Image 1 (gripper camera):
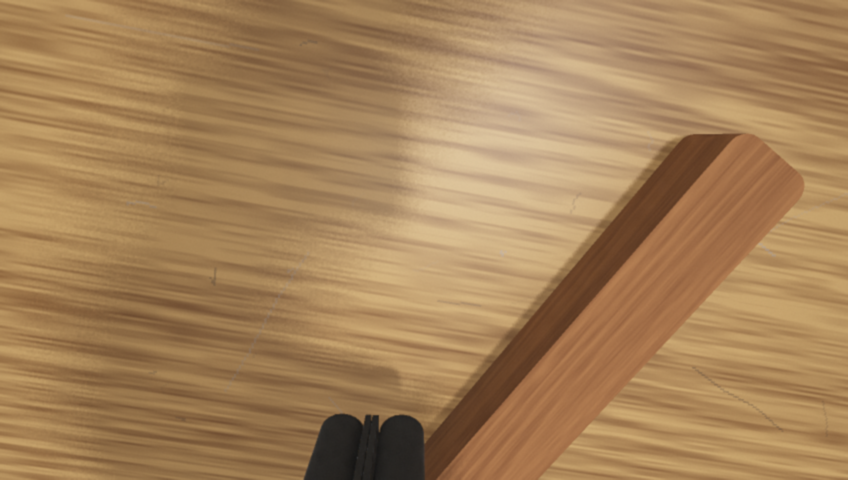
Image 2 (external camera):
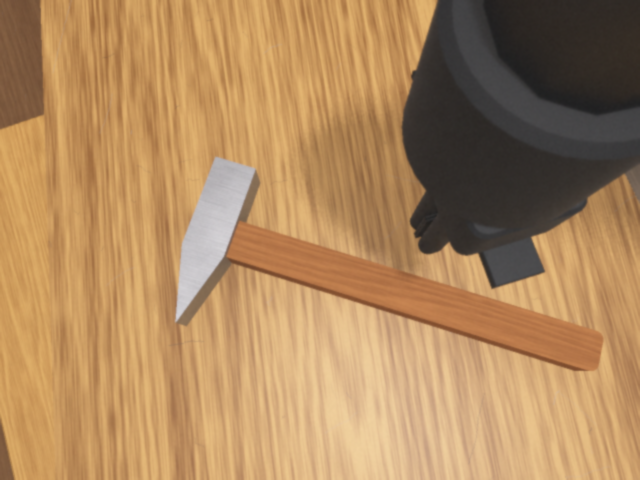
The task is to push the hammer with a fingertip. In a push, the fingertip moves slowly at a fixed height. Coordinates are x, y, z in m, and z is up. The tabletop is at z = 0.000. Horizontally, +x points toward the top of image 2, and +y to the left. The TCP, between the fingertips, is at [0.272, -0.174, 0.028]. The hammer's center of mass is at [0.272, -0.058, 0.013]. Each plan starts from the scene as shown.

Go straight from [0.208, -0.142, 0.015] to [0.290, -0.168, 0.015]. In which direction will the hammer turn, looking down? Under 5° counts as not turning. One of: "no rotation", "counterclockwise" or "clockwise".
counterclockwise

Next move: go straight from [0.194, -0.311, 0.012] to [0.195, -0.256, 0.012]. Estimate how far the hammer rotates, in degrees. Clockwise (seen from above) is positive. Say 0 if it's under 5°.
0

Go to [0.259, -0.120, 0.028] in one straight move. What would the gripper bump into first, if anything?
Nothing

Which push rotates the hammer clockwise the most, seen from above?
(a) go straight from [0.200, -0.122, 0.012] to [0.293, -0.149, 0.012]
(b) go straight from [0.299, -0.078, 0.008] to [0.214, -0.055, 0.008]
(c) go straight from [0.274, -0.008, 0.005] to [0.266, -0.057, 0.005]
(b)
